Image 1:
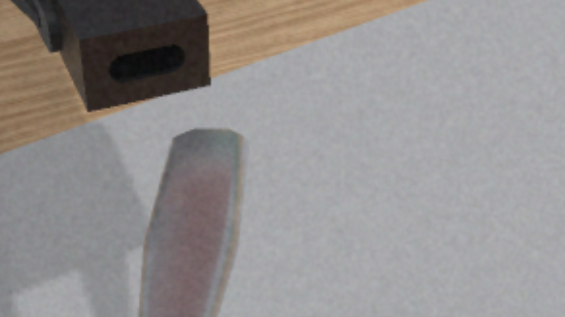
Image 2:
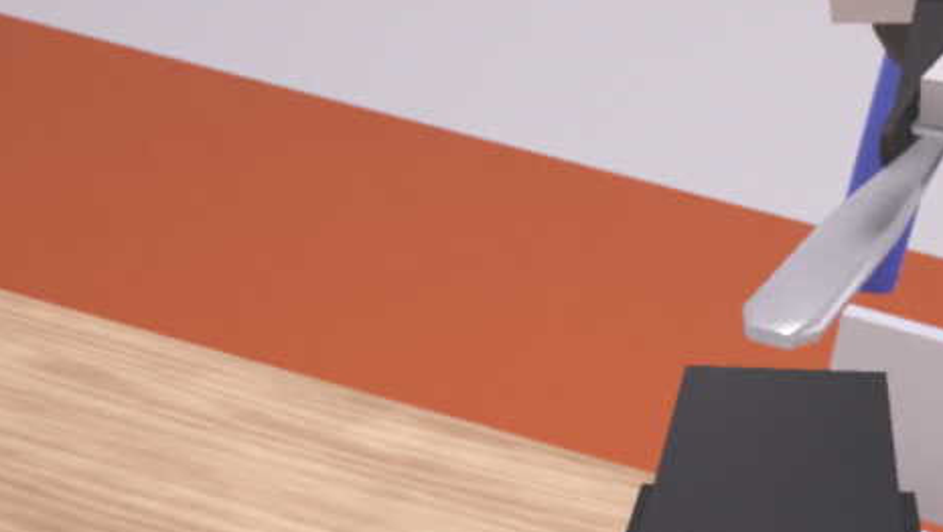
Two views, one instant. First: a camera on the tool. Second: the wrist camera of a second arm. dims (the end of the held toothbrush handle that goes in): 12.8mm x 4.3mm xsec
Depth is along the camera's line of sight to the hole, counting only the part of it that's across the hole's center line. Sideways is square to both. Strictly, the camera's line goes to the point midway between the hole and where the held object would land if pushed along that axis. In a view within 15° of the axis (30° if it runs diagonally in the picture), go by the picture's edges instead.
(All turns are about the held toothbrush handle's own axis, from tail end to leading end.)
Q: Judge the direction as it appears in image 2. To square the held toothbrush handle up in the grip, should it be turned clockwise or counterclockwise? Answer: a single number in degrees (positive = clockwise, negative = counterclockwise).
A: -7
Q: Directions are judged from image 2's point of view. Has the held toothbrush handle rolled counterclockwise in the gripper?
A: no
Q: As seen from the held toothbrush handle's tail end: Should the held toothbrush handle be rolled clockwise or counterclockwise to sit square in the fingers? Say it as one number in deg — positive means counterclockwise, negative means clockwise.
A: -7
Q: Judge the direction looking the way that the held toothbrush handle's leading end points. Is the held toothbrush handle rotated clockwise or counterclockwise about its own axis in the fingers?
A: counterclockwise
